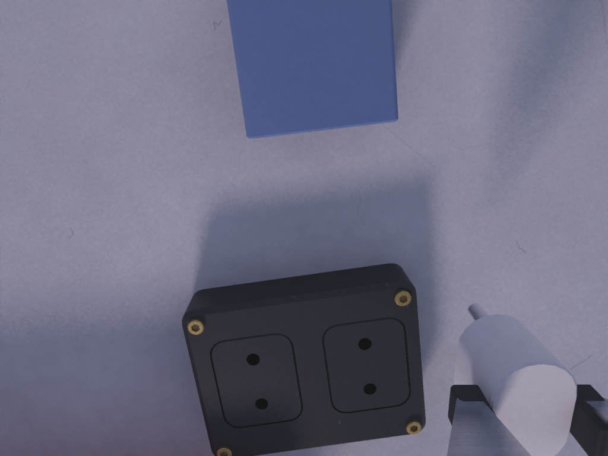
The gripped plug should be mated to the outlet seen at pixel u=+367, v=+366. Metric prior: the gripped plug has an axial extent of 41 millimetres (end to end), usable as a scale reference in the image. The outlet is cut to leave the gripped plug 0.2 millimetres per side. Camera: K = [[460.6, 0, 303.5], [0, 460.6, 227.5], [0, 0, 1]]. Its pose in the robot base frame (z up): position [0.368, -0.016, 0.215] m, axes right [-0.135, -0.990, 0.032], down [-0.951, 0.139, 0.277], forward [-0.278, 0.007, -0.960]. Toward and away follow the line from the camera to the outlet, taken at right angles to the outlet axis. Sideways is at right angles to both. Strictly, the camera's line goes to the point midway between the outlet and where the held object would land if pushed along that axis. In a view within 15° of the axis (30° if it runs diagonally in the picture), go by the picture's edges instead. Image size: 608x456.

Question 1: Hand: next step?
Twist the gripped plug 7° counterclockwise, as seen from its back end. Shift the gripped plug 37 mm left and 1 mm away from the camera. Then push it straight in.
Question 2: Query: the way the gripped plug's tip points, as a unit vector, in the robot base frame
[0.02, 0.00, -1.00]
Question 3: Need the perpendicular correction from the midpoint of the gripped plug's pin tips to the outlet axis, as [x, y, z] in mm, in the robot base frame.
[-13.4, 35.0, 0.0]
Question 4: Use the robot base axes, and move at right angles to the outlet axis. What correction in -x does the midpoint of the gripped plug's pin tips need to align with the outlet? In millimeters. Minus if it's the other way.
13
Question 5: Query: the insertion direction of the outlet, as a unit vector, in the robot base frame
[0.00, 0.00, -1.00]
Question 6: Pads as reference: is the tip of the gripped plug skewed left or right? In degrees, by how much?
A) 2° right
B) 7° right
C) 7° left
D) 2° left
D
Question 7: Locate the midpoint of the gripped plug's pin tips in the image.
(470, 334)
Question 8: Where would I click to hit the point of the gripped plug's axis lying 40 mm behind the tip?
(530, 415)
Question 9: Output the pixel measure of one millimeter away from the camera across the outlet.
2.4
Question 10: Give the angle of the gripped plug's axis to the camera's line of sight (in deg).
37°
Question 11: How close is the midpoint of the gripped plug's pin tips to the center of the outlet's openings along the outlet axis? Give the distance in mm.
9 mm
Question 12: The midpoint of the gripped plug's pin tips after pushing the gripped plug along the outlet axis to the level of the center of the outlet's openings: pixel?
(460, 320)
